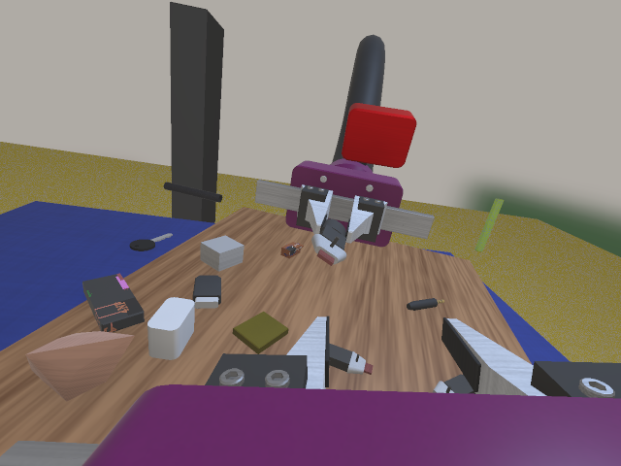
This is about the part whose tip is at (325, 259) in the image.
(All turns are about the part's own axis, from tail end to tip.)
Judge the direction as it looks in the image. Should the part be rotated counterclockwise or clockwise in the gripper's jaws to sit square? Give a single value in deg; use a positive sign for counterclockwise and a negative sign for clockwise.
23
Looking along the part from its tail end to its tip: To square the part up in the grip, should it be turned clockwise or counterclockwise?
Clockwise
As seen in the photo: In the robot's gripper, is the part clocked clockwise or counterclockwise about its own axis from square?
Clockwise
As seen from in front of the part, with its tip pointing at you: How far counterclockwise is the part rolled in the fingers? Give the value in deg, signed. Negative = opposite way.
-23
